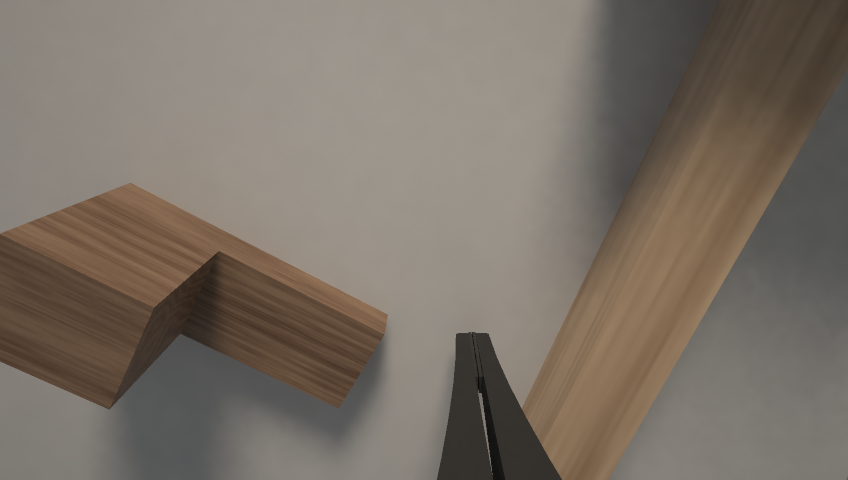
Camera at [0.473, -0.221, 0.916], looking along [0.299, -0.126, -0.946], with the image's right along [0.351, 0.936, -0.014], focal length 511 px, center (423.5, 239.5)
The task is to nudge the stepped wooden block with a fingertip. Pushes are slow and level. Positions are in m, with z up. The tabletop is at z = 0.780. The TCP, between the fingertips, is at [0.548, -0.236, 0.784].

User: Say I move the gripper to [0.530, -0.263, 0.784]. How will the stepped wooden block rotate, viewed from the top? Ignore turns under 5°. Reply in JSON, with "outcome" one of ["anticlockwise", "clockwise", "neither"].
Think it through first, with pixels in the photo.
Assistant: The push goes from [471, 339] to [364, 314].
In the photo, it goes mostly left.
The center of mass is at [175, 296]. Projected to the push's height, it's at [198, 275].
The push's line passes through the center of mass.
Pushing left, through the center of mass, slides it with almost no turn.
Answer: {"outcome": "neither"}

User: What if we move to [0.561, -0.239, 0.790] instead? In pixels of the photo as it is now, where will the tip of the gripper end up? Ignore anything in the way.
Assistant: [480, 388]
